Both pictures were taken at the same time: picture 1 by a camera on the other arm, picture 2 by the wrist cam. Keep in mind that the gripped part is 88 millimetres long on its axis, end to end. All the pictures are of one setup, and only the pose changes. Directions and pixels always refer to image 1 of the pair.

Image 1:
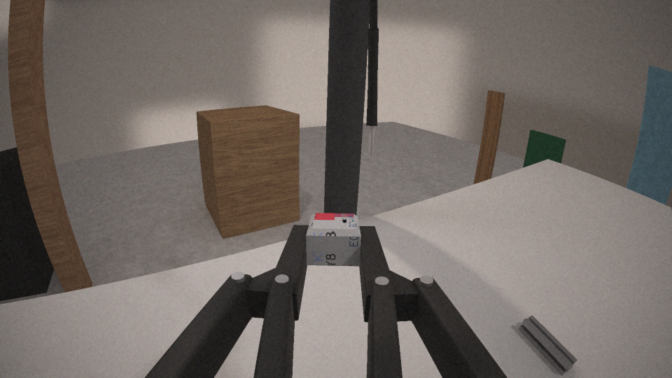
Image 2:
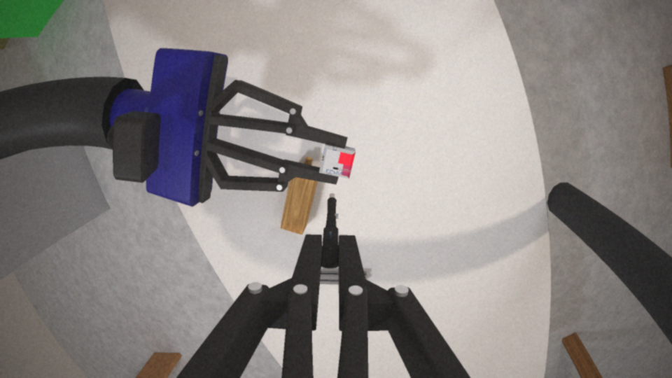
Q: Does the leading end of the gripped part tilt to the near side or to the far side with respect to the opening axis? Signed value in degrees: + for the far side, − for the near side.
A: 0
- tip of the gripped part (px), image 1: [370, 155]

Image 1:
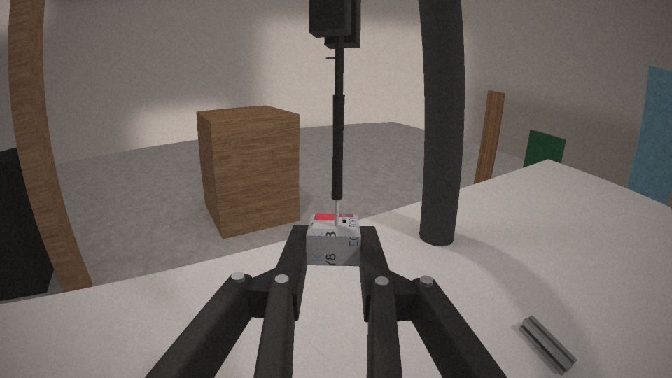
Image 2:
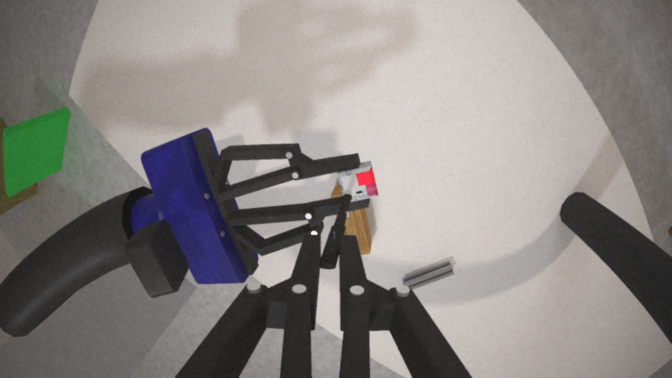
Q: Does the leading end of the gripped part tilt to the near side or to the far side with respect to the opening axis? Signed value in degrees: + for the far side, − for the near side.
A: +5
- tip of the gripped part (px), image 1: [336, 225]

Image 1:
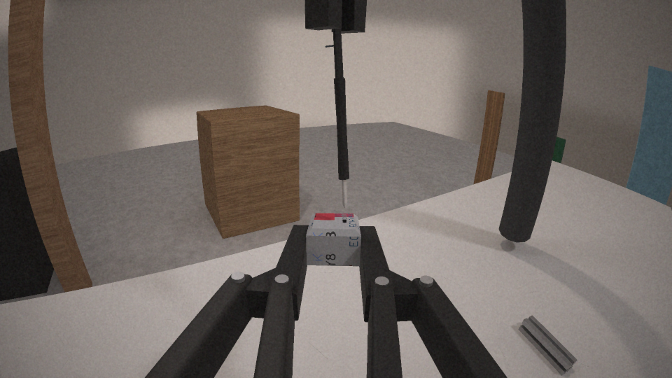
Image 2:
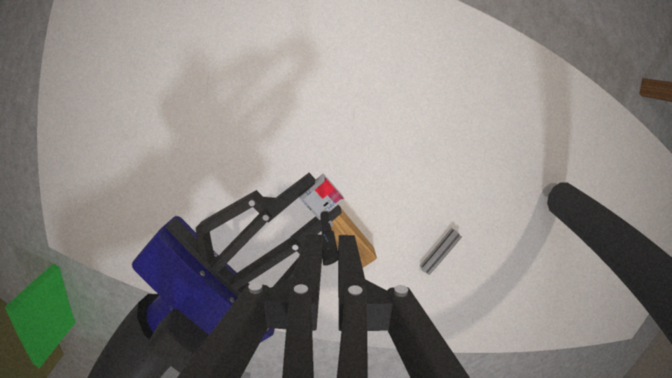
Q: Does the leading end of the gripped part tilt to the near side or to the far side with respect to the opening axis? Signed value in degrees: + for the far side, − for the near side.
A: 0
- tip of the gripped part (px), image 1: [345, 207]

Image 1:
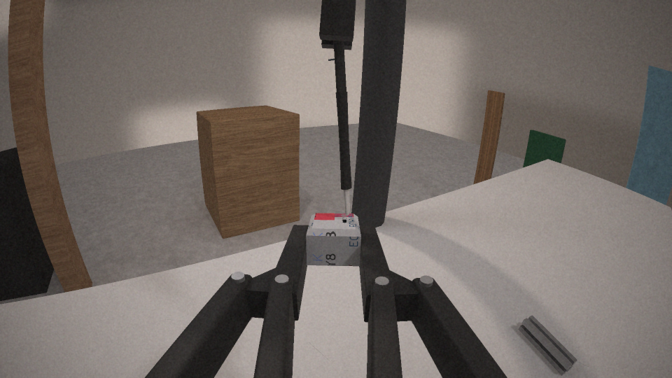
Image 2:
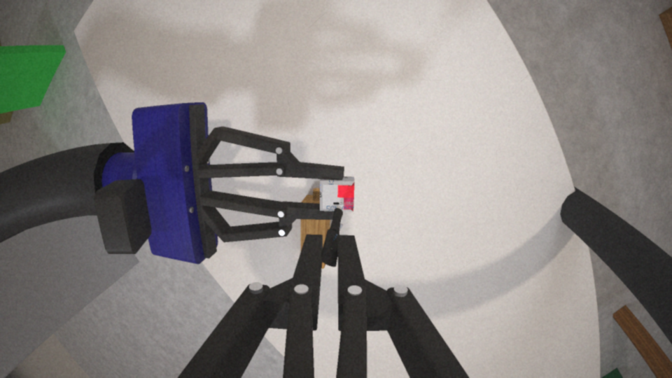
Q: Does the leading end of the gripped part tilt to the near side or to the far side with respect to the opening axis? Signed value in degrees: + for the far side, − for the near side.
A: +2
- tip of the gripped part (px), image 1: [347, 214]
